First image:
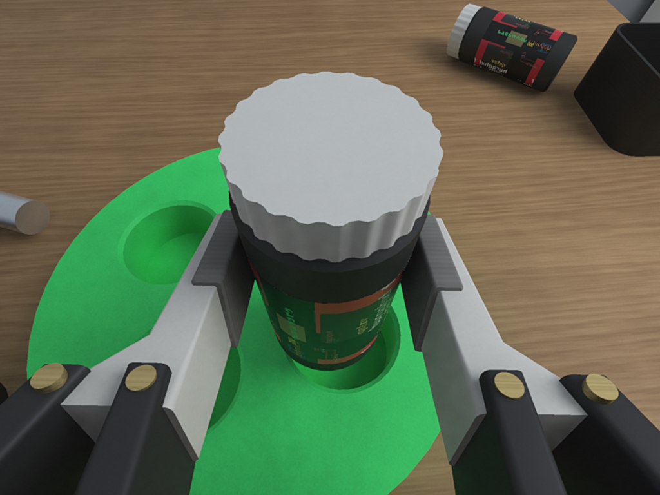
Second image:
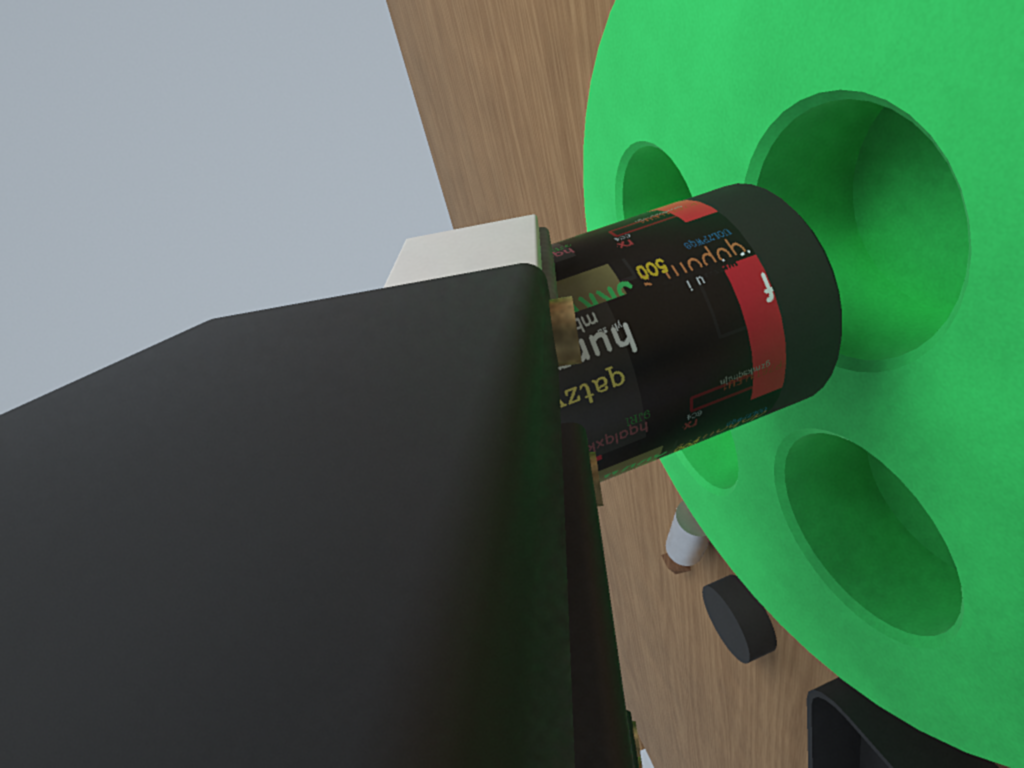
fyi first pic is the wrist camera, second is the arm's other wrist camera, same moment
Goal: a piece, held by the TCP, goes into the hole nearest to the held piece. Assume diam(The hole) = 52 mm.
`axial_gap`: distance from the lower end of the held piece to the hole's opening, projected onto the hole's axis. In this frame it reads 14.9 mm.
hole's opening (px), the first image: (341, 330)
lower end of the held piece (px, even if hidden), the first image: (326, 317)
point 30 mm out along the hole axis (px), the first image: (344, 305)
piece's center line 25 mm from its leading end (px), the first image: (327, 293)
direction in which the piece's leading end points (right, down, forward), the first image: [-0.02, 0.53, 0.85]
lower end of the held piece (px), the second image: (760, 294)
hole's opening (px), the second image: (830, 242)
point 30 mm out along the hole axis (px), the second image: (698, 290)
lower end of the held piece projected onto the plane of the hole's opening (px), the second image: (822, 271)
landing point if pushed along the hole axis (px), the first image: (326, 328)

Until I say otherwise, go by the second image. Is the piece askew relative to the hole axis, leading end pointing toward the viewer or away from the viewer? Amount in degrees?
0°
